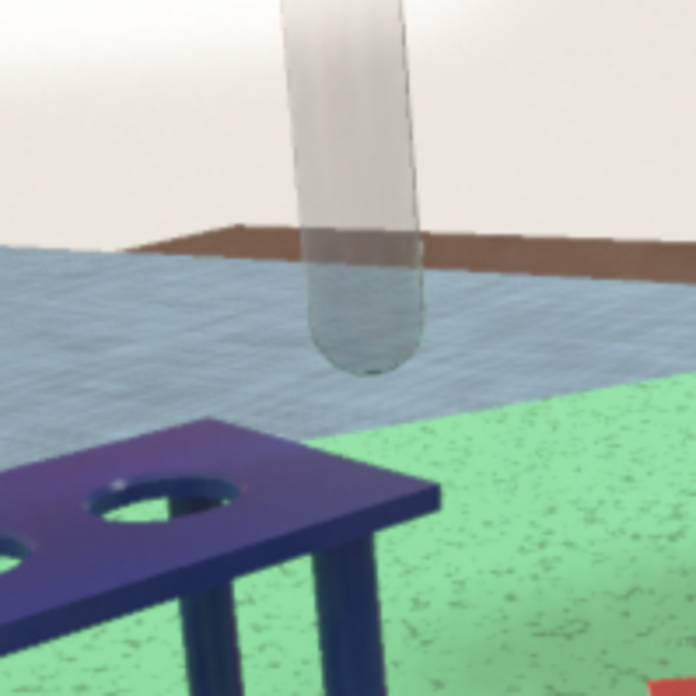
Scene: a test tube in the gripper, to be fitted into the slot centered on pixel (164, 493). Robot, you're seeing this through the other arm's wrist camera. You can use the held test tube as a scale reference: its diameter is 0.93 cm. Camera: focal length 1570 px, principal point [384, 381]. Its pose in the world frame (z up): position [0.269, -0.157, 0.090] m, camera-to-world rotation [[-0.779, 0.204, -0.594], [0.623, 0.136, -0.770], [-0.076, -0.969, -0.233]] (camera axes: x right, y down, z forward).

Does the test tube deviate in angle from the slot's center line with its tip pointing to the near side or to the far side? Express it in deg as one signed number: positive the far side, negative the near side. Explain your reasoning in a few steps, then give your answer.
If it were straight, the test tube would be seen about 77° from end-on
It's seen about 77° from end-on
Its tail end leans 77 - 77 = 0°
So: 0
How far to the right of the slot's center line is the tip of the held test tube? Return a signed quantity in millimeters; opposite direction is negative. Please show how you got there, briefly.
Tip at [371, 373], slot at [164, 493]
Gap along the axis ≈ 6.4 mm
Pushed straight in, it lands at [377, 451]
Its miss has a component of 215.9 px right
Scale that way ≈ 12.84 px/mm
Offset = 215.9 / 12.84 = 16.8 mm
So: 16.8
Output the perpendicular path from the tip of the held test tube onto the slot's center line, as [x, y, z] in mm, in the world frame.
[17.2, -4.4, 0.0]
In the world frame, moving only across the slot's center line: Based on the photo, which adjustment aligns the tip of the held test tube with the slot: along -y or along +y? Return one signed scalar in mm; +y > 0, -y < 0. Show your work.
Move right ≈ -16.8 mm, along [-0.84, 0.55, 0.00]
Move to the far side ≈ -5.8 mm, along [-0.55, -0.84, 0.00]
y: -16.8 × 0.55 + -5.8 × -0.84 = -4.4 mm
So: -4.4
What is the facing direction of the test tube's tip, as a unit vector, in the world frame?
[0.00, 0.00, -1.00]
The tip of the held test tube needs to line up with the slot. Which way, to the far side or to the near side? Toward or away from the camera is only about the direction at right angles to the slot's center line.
near side
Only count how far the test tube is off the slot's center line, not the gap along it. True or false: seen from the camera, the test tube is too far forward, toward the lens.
False
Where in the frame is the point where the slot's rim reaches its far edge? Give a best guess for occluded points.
[167, 472]
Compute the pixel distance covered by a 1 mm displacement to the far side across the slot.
3.9
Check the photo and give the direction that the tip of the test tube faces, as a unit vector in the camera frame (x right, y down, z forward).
[0.08, 0.97, 0.23]
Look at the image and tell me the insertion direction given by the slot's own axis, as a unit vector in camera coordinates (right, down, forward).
[0.08, 0.97, 0.23]
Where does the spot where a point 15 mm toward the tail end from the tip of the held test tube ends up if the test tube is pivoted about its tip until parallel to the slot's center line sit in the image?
[356, 185]
